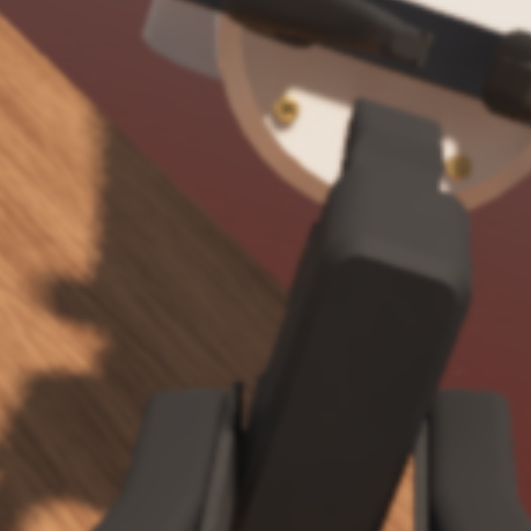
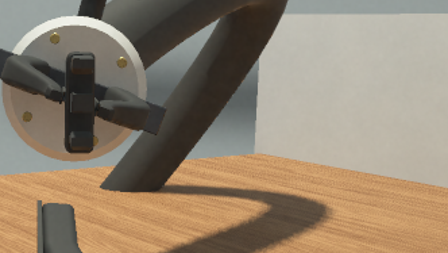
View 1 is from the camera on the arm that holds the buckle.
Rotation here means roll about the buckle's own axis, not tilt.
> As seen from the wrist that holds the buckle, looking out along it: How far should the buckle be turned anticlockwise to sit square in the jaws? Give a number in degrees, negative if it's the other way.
+19
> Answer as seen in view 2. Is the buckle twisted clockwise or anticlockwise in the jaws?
anticlockwise
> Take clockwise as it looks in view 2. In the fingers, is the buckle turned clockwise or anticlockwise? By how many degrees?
19° anticlockwise
